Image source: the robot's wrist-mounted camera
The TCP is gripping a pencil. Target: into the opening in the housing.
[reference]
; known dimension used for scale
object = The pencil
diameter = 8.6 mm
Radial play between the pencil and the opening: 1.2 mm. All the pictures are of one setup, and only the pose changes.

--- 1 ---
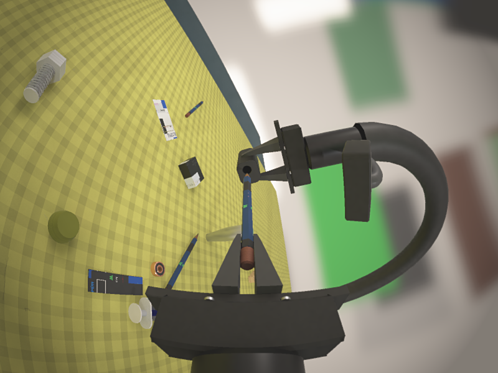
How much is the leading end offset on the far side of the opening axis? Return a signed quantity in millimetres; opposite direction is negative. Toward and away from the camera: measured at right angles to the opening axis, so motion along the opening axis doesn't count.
0.0
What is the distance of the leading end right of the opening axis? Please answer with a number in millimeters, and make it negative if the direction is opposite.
0.0
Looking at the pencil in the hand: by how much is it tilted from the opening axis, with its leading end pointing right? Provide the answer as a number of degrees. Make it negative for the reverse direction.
0
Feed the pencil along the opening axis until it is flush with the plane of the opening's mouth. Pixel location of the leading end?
[247, 170]
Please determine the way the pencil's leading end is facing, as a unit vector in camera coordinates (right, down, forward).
[-0.01, -0.44, 0.90]

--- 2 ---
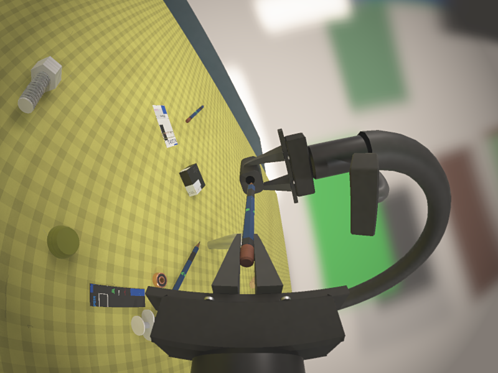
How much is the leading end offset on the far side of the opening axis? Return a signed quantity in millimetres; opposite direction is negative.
2.7
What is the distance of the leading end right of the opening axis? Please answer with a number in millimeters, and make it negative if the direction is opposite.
1.5
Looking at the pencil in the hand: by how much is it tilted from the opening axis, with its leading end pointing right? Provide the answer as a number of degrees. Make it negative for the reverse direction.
2
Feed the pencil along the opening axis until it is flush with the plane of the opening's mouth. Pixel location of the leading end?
[251, 182]
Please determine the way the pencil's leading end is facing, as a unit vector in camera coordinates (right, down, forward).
[0.03, -0.35, 0.94]
